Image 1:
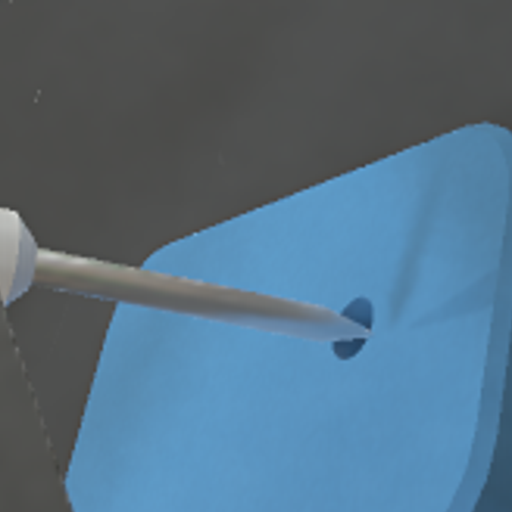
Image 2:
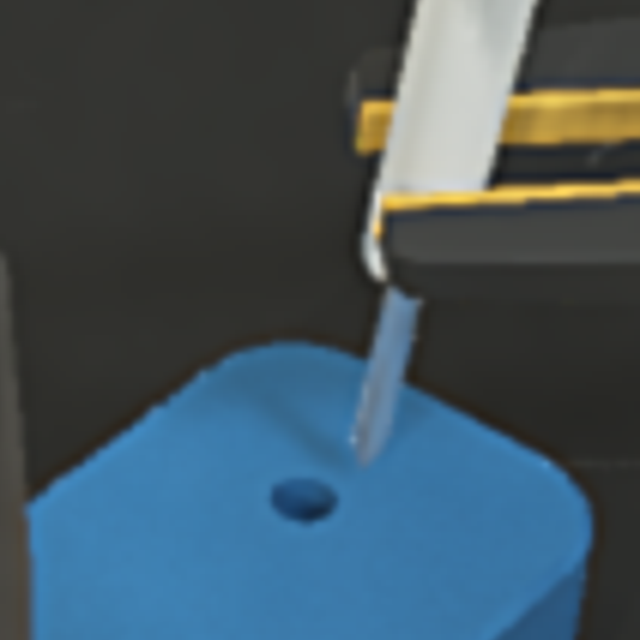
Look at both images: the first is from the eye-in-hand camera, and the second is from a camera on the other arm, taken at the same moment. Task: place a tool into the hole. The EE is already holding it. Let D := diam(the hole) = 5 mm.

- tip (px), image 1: [371, 334]
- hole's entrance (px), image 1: [352, 328]
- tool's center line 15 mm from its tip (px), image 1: [175, 294]
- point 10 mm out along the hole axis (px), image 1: [242, 271]
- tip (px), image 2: [362, 467]
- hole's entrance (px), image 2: [303, 499]
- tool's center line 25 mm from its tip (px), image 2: [409, 273]
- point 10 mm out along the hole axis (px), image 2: [313, 398]
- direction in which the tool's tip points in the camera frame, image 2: [-0.03, 0.61, 0.79]
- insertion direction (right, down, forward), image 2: [0.00, 0.80, 0.60]
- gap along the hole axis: 1.3 mm
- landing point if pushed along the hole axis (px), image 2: [360, 480]
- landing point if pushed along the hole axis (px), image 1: [386, 341]
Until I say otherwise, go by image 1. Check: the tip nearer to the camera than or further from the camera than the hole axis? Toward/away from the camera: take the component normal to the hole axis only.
nearer
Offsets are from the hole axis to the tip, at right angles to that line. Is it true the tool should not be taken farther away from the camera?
No
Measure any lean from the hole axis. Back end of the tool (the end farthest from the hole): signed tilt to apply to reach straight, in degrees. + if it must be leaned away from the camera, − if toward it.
-5°
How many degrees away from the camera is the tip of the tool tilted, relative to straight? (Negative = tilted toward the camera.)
-5°
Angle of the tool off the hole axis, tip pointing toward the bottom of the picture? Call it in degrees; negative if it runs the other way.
-15
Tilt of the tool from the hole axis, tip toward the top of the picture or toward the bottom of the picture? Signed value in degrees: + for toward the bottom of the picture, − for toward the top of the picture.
-15
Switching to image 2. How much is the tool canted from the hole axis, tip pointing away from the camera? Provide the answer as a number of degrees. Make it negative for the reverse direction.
15
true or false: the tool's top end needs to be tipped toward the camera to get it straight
false
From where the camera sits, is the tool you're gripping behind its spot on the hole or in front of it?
Behind
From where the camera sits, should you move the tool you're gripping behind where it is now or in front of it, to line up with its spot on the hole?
In front
